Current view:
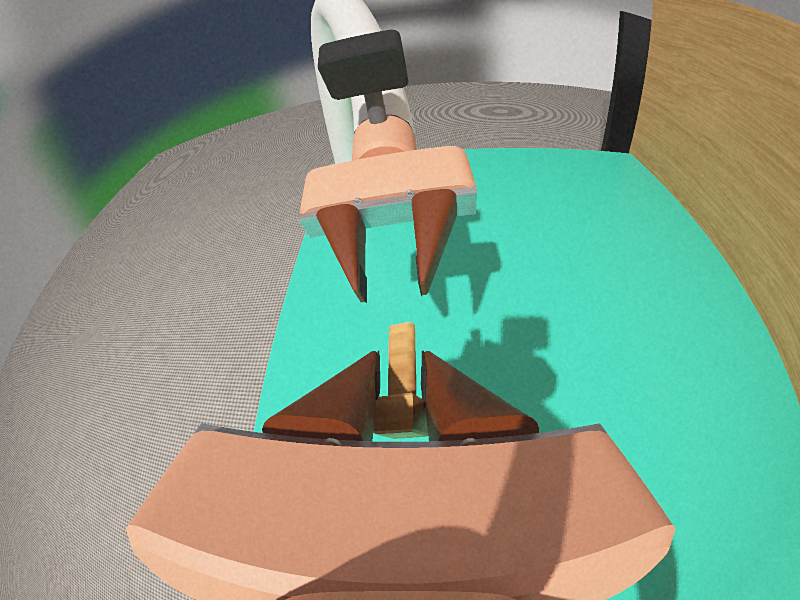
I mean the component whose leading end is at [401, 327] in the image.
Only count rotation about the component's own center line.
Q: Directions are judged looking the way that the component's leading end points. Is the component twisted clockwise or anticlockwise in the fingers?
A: anticlockwise

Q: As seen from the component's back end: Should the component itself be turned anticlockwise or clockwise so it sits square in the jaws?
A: clockwise

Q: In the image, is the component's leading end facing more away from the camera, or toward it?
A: away

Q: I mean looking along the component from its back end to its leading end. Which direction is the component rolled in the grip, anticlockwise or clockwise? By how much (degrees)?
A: 26° anticlockwise

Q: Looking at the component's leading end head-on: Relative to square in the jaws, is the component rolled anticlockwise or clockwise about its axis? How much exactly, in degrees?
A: 26° clockwise
